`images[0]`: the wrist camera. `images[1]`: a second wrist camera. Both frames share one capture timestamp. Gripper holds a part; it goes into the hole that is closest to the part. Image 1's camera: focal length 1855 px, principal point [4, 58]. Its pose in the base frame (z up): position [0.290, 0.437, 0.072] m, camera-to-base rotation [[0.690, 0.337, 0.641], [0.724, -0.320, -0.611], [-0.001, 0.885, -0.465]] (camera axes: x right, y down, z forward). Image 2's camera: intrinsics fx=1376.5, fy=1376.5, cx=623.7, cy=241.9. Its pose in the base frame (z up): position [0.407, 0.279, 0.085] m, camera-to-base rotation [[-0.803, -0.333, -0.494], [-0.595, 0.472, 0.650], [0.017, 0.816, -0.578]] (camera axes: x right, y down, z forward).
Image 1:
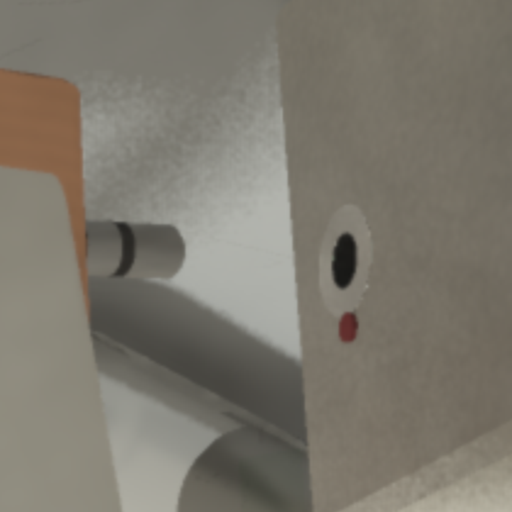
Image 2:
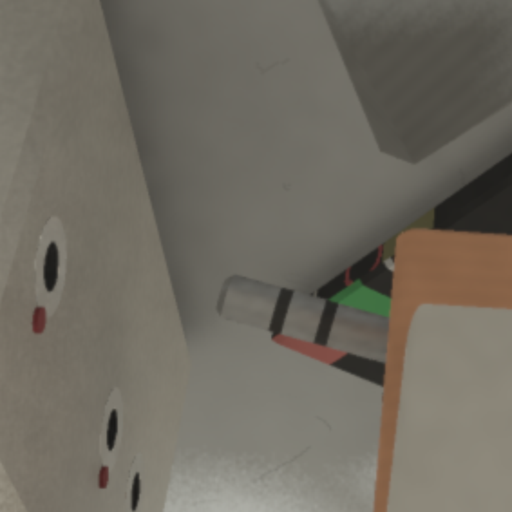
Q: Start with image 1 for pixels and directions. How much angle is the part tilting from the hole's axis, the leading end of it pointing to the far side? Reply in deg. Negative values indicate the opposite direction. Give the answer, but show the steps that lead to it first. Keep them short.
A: If it were straight, the part would be seen about 69° from end-on
It's seen about 56° from end-on
Its rear end leans 69 - 56 = 13° to the near side, so its leading end points to the far side
Answer: +13

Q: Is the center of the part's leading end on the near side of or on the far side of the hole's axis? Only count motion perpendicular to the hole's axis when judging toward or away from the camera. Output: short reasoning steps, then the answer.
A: Image 1: leading end at [175, 252], hole at [344, 260]
Image 2: leading end at [221, 294], hole at [50, 266]
Let g be the gap along the axis, d the offset away from image 1's camera, and s the offset downward in image 1
s ≈ 0.7 mm
In image 1 it looks 10.8 mm out along the axis: 0.9 g + 0.44 d = 10.8
In image 2 it looks 1.4 mm across the axis (down is positive): -0.84 d + 0.55 s = 1.4
Solving: g = 12.6 mm, d = -1.2 mm
Answer: near side

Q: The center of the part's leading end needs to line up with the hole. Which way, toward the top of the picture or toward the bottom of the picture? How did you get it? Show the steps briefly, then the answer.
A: Leading end at [175, 252], hole at [344, 260]
Gap along the axis ≈ 12.6 mm
Pushed straight in, it lands at [351, 273]
Its miss has a component of 11.2 px toward the bottom of the picture
Scale that way ≈ 14.98 px/mm
Offset = 11.2 / 14.98 = 0.7 mm
Answer: up

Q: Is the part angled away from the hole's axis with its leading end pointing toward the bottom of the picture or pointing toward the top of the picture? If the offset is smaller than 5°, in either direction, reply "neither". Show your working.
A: Leading end at [175, 252]
10 mm back along its center line: [42, 245]
If it were straight, that would be at [28, 234]
The difference has a component of 9.2 px toward the bottom of the picture
At about 15.96 px/mm, that's 9.2 / 15.96 = 0.6 mm
Its rear end leans asin(0.6 / 10) = 3° that way, so its leading end points toward the top of the picture
Answer: neither
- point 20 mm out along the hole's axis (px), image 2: [320, 281]
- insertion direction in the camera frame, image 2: [-0.99, -0.06, -0.11]
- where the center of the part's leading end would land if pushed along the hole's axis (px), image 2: [49, 284]
